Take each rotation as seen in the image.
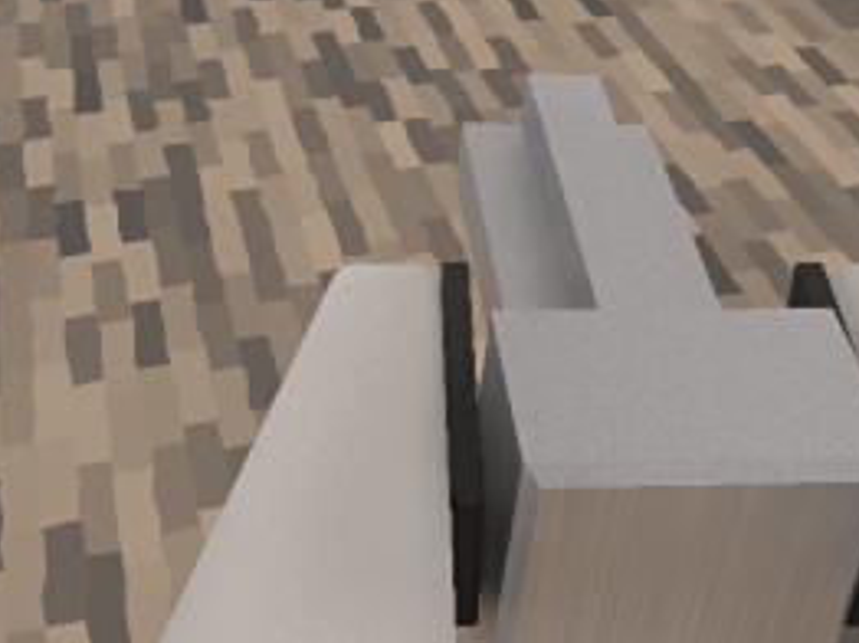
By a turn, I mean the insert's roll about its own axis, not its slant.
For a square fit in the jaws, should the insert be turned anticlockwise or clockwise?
anticlockwise

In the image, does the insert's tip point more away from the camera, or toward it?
away
